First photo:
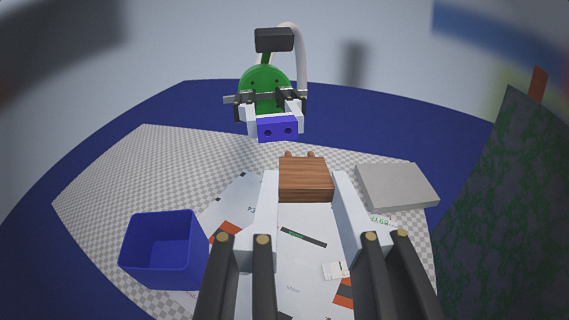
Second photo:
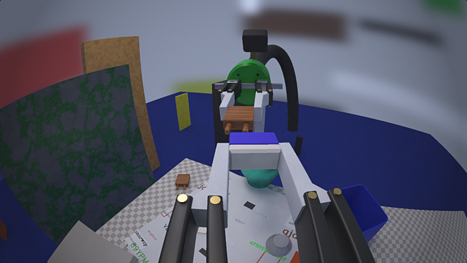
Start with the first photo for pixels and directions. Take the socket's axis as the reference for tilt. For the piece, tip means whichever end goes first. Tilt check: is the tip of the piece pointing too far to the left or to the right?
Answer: right
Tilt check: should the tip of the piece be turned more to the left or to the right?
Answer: left
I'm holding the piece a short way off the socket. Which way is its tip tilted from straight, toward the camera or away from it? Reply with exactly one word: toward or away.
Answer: away
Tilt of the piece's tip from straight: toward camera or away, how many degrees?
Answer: Away, 6°
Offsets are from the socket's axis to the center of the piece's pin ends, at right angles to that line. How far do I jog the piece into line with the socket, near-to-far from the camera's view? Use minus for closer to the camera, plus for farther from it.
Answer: -9.8 mm
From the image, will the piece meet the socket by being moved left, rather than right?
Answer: Yes
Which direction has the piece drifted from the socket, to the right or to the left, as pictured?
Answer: It has drifted to the right.
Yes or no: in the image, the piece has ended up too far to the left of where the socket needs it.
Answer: No
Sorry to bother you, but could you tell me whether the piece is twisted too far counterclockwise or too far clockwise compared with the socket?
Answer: Clockwise
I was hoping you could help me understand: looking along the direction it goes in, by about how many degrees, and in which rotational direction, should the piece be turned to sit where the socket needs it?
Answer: 4° counterclockwise
